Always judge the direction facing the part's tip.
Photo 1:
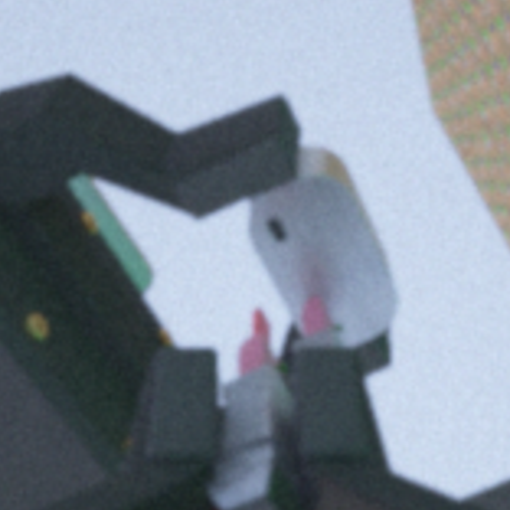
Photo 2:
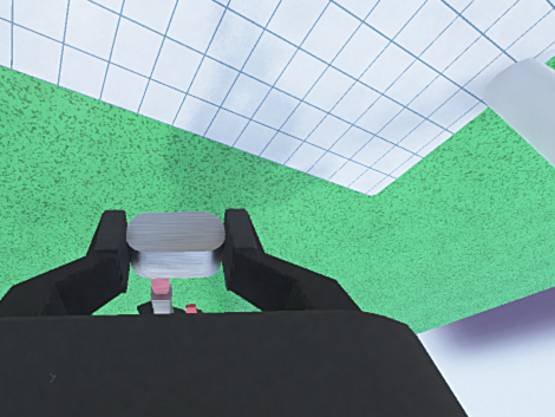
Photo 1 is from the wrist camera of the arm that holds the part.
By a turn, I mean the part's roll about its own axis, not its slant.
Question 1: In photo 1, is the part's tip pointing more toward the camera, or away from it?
Away

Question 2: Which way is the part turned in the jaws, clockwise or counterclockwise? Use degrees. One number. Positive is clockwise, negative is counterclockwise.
26
